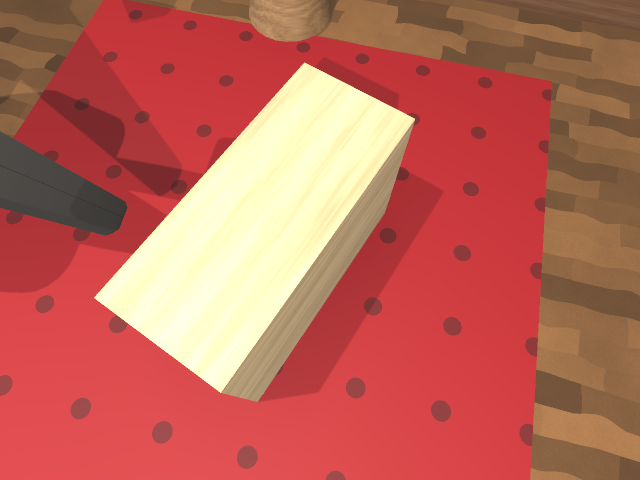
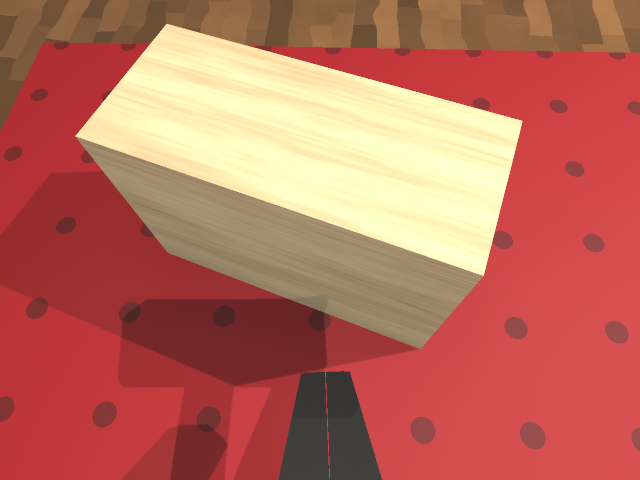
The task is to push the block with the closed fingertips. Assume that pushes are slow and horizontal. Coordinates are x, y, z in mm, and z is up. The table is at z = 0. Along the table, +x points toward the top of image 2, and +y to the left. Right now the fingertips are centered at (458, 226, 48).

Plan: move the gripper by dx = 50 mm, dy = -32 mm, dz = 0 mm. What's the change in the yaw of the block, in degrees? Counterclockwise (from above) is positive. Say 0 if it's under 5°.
24

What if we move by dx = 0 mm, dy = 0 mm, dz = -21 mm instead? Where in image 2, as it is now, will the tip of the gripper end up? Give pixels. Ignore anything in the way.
(326, 394)

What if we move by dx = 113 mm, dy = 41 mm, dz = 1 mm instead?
(218, 80)

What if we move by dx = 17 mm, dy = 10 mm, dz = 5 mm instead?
(289, 320)

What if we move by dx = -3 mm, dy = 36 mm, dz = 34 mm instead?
(144, 376)

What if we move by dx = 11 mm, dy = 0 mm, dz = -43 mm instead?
(326, 371)

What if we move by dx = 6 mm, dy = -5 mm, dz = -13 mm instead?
(342, 372)

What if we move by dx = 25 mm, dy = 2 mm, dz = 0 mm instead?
(319, 297)

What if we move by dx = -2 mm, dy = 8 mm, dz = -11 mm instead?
(298, 399)
